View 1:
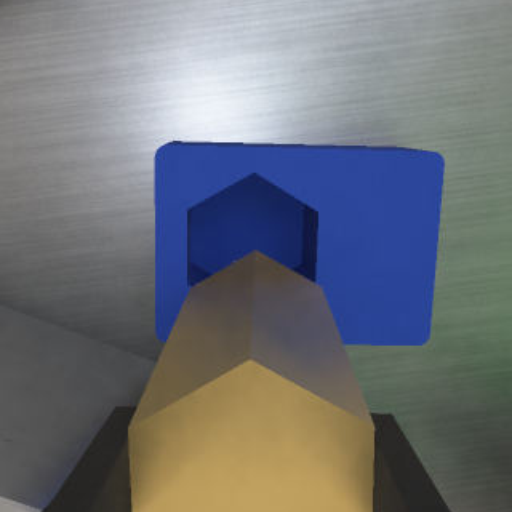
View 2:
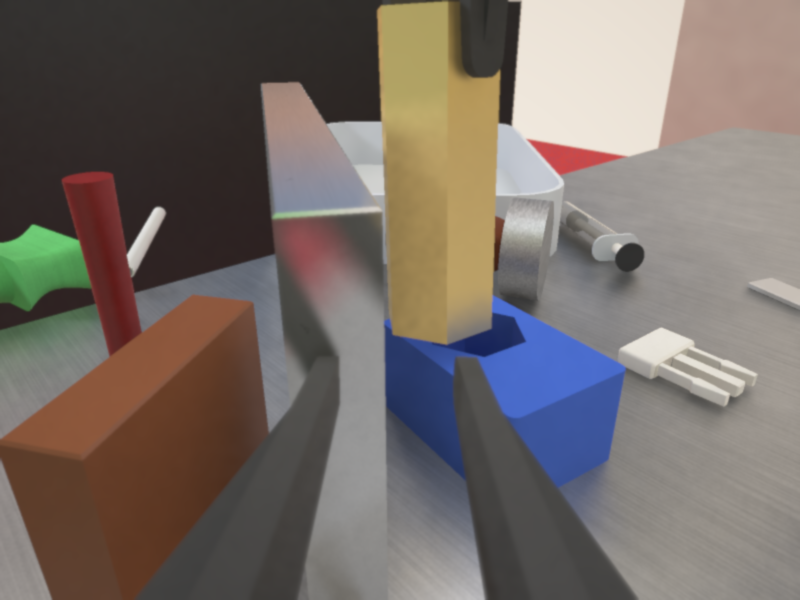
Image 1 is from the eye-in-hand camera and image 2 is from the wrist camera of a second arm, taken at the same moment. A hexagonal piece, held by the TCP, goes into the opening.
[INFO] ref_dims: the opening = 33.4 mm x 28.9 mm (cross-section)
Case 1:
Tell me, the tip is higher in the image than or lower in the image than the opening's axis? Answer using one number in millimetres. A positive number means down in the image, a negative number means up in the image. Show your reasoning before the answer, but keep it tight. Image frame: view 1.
Tip at [256, 324], opening at [252, 248]
Gap along the axis ≈ 8.4 mm
Pushed straight in, it lands at [254, 315]
Its miss has a component of 67.0 px down in the image
Scale that way ≈ 4.38 px/mm
Offset = 67.0 / 4.38 = 15.3 mm
Answer: 15.3

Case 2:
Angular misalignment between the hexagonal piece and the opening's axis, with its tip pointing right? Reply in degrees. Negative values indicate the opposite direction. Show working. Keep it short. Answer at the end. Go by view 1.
Tip at [256, 324]
50 mm back along its center line: [254, 399]
If it were straight, that would be at [272, 401]
The difference has a component of 18.4 px left
At about 6.34 px/mm, that's 18.4 / 6.34 = 2.9 mm
Its tail end leans asin(2.9 / 50) = 3° that way, so its tip points right
Answer: 3

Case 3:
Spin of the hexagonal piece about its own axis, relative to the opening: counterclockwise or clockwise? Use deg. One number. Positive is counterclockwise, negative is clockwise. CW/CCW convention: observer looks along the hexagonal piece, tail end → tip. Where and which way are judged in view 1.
2
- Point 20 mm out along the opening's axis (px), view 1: [257, 264]
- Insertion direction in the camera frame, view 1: [-0.05, -0.26, 0.96]
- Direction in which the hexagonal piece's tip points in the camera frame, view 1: [0.01, -0.25, 0.97]
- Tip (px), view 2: [438, 319]
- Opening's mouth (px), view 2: [474, 330]
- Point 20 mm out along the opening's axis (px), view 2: [478, 271]
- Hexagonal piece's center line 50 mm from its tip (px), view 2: [437, 148]
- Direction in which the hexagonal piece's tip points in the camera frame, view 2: [0.03, 0.92, 0.38]
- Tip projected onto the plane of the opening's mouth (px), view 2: [437, 344]

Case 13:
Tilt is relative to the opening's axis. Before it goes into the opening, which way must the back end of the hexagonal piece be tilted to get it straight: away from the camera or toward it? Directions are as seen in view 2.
The back end must be tilted 3° toward the camera.

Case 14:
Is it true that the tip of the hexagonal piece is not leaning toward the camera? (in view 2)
No
